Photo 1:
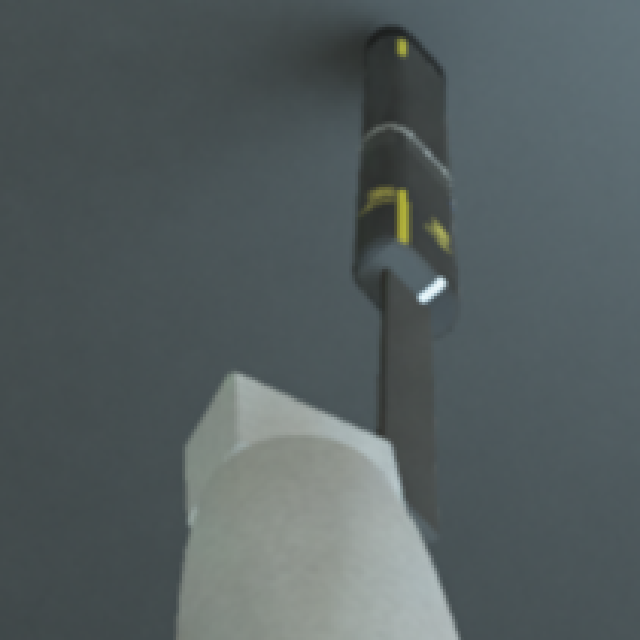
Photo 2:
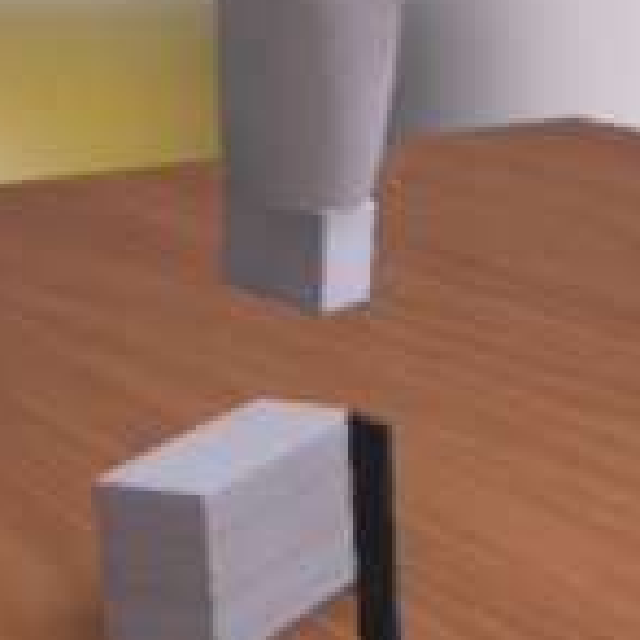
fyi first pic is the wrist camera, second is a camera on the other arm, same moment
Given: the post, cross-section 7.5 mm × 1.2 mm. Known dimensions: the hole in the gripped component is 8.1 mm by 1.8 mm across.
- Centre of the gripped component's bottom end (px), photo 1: [287, 446]
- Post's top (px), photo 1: [407, 512]
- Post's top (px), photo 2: [368, 417]
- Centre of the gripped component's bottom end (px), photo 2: [293, 290]
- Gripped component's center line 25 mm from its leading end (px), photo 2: [305, 54]
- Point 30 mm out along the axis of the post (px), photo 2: [354, 123]
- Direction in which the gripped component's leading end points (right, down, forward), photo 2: [-0.11, 0.88, 0.46]
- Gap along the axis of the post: 10.7 mm
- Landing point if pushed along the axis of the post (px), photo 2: [299, 387]
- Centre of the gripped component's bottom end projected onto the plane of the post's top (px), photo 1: [294, 389]
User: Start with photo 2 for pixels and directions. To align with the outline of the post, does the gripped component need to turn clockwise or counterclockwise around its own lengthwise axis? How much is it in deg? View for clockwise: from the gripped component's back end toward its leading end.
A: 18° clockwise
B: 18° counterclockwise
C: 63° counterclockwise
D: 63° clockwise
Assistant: A
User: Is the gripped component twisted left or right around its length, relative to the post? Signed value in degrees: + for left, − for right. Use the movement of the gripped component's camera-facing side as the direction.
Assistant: -18
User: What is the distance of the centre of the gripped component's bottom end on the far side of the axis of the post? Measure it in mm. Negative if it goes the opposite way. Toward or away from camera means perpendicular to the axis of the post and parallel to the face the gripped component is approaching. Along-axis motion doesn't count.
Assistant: 13.1
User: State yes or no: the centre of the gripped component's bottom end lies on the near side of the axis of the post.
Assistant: No
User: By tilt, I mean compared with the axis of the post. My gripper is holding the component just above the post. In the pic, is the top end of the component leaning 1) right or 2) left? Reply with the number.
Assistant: 1
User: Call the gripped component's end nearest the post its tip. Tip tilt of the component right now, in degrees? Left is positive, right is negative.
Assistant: +6°
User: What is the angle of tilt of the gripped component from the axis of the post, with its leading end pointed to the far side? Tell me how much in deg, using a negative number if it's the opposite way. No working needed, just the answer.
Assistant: 5
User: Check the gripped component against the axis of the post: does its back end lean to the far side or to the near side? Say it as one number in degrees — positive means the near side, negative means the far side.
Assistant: 5
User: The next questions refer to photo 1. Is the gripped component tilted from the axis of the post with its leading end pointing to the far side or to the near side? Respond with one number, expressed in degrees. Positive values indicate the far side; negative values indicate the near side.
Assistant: -4
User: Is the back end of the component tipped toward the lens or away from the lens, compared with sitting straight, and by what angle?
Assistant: Away from the lens, 4°
